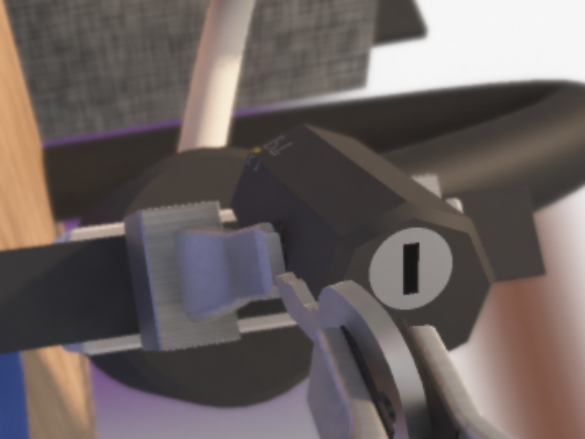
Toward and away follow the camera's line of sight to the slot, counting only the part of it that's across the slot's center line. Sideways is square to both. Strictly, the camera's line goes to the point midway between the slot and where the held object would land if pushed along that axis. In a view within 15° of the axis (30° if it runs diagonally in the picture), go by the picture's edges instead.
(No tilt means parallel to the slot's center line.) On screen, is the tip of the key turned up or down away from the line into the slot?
down

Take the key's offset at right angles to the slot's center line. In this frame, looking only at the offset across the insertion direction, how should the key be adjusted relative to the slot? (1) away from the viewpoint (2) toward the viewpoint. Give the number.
1

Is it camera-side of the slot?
Yes.

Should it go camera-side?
No.

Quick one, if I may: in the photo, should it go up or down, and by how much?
Up, 16 mm

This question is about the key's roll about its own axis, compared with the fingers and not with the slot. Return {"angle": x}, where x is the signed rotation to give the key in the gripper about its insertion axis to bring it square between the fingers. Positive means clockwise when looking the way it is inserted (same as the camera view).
{"angle": 14.0}

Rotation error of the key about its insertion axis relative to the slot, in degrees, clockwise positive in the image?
-10.0

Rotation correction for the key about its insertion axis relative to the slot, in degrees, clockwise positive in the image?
+10.0

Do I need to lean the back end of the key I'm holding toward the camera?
Yes.
